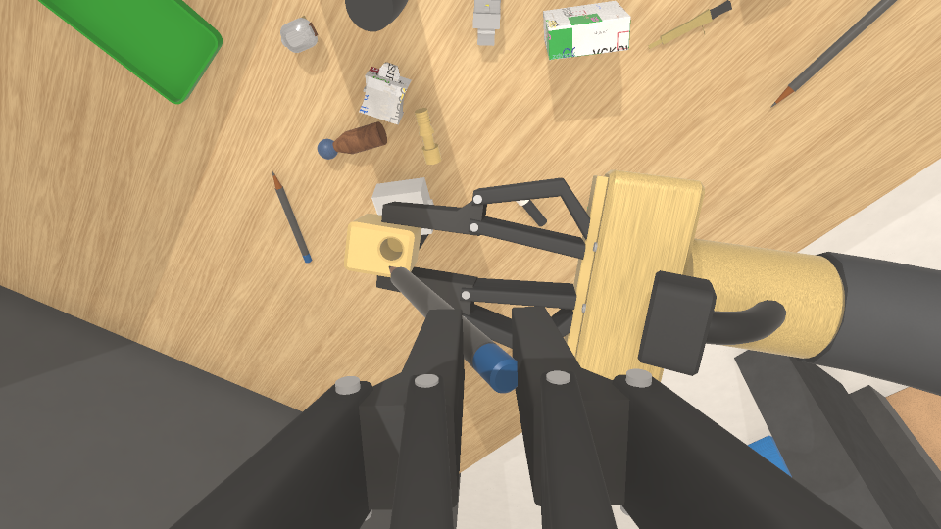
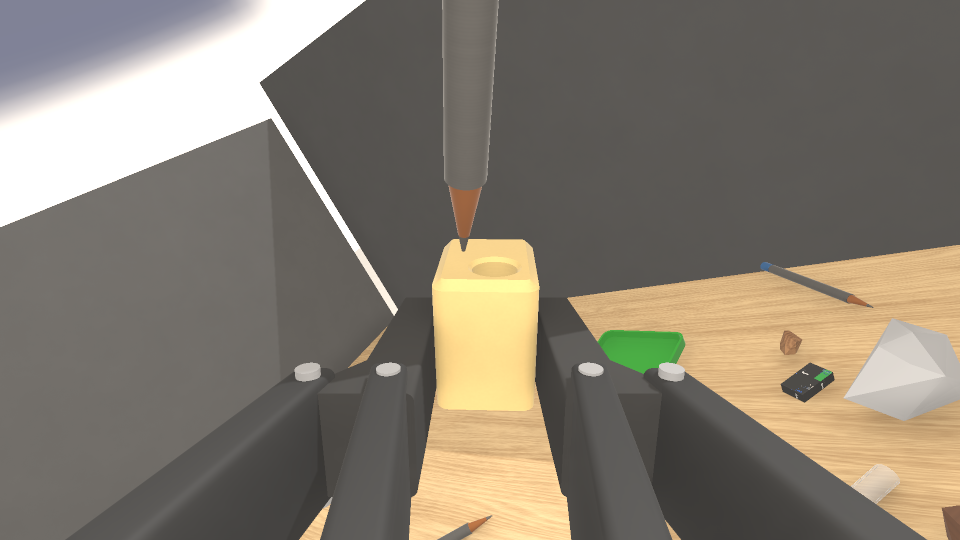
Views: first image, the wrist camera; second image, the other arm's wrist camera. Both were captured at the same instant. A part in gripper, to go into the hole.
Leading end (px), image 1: (389, 266)
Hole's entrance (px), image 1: (390, 249)
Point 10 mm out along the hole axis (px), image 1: (387, 253)
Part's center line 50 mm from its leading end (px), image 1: (416, 292)
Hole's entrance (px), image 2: (494, 266)
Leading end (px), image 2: (463, 250)
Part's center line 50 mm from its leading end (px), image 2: (468, 52)
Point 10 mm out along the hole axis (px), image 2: (495, 230)
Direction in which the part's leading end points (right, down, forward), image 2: [-0.04, 0.70, 0.71]
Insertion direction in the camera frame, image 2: [0.01, 0.92, 0.38]
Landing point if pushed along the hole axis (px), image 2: (463, 267)
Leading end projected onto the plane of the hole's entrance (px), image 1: (391, 264)
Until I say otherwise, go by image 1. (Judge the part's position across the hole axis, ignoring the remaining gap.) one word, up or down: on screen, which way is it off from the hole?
down
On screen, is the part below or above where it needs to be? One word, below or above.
below
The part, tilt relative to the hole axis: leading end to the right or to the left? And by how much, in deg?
Left, 23°
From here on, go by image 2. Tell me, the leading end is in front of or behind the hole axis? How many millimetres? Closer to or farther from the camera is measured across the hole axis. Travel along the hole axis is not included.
In front, 0.8 mm
